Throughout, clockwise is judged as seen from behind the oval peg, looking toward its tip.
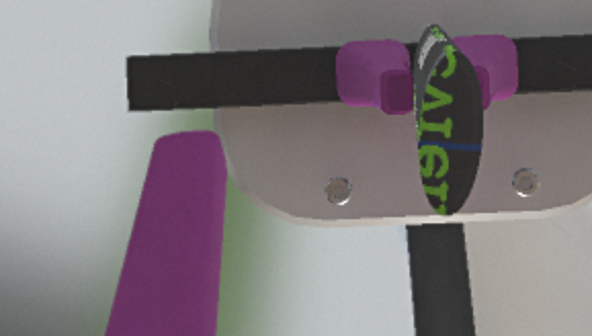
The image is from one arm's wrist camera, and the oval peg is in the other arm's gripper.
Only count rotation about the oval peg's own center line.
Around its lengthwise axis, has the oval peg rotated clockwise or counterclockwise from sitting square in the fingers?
Counterclockwise
